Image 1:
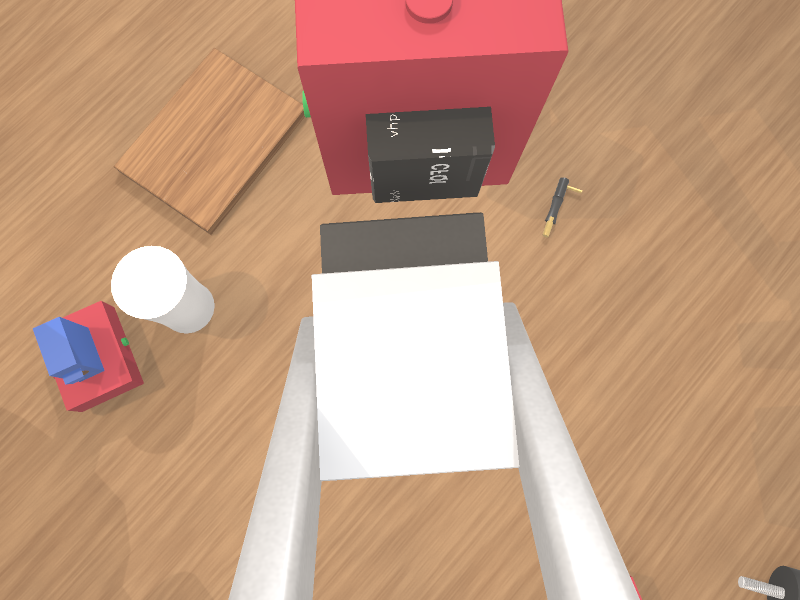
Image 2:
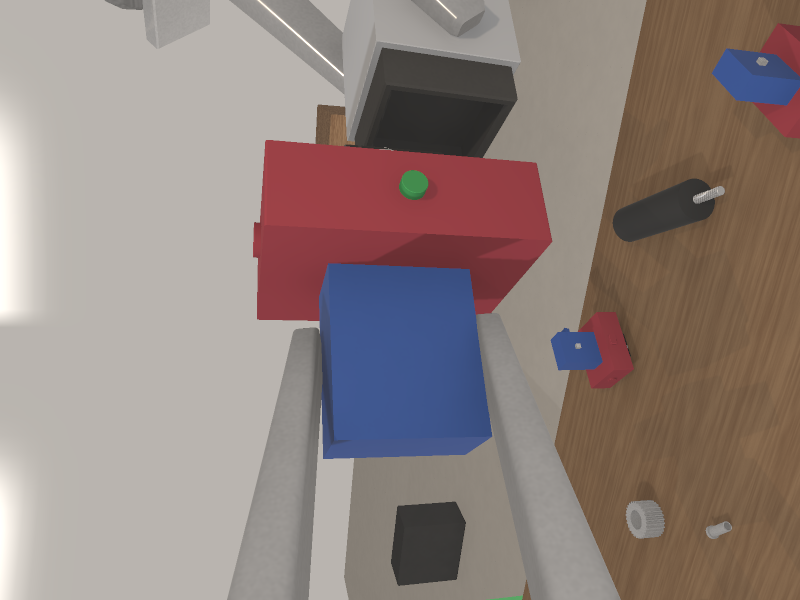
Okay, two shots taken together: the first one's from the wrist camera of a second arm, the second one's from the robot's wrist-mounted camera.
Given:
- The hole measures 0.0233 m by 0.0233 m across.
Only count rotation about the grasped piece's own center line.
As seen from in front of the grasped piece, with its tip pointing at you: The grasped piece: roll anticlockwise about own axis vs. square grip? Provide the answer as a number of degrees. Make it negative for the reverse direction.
14.6
